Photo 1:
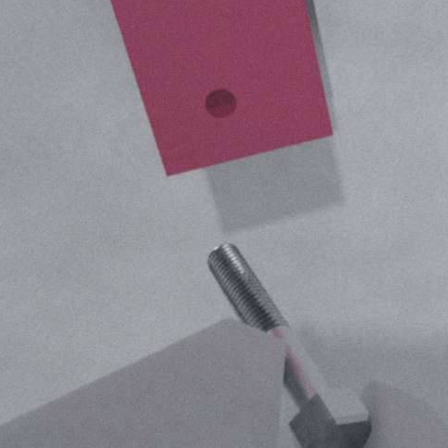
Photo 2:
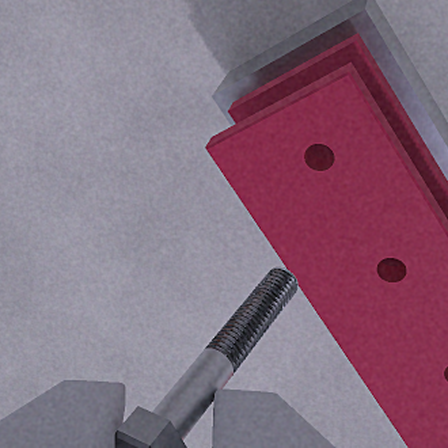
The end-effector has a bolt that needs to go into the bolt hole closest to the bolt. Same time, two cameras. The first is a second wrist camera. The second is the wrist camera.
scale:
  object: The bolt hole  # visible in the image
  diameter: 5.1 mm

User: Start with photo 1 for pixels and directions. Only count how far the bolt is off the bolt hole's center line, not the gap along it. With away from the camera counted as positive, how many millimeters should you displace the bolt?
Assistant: -2 mm
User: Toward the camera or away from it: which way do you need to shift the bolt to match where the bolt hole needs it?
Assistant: Toward
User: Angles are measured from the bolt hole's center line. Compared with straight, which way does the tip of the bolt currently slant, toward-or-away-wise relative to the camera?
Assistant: Toward the camera
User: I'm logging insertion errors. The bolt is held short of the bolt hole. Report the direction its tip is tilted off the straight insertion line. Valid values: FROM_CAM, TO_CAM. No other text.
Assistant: TO_CAM
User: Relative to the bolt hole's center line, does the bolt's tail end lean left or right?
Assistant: right
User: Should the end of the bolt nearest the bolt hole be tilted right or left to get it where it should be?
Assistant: right
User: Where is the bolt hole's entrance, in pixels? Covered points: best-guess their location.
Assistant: (220, 103)
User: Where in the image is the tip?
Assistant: (222, 257)
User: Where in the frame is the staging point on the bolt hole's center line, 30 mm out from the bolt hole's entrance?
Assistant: (228, 196)
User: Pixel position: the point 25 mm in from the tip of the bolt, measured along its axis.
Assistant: (320, 413)
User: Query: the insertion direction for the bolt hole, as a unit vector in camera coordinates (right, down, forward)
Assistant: [-0.19, -0.37, 0.91]
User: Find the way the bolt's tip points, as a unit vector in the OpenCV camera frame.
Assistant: [-0.48, -0.38, 0.79]
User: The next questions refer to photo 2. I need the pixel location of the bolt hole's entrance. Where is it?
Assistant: (319, 157)
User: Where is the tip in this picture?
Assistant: (283, 280)
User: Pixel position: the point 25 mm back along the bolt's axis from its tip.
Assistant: (162, 432)
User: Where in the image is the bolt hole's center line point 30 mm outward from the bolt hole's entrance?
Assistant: (293, 253)
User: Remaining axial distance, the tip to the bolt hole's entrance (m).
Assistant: 0.040 m
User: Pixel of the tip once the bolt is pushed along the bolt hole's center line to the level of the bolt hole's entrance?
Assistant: (321, 143)
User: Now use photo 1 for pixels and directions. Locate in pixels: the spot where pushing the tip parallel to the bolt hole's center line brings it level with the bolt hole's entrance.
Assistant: (214, 116)
